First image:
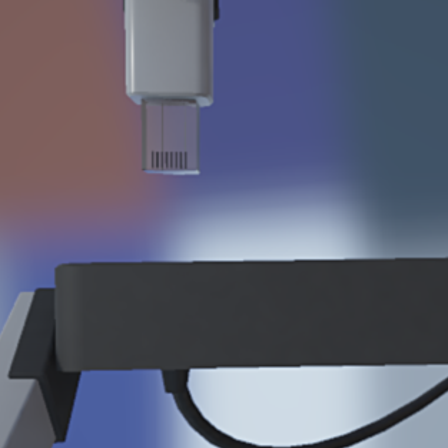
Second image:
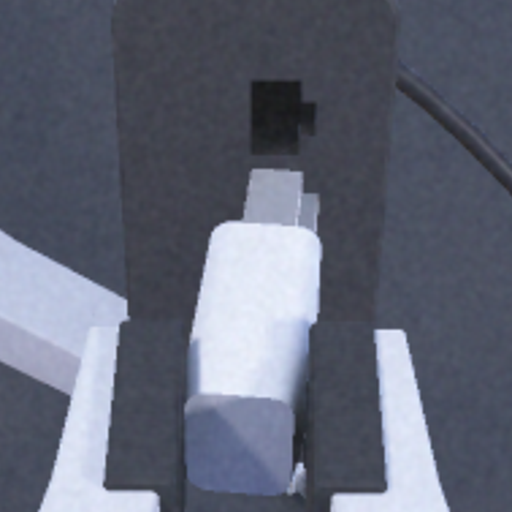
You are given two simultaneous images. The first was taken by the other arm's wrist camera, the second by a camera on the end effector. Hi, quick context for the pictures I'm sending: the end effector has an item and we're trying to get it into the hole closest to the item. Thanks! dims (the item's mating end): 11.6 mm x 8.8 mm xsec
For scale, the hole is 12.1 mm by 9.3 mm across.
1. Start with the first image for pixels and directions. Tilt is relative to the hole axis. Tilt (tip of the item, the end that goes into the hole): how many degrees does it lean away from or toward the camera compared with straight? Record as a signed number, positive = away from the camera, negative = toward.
5.9°

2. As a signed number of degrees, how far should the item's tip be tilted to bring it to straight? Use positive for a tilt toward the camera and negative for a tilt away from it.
+5.9°
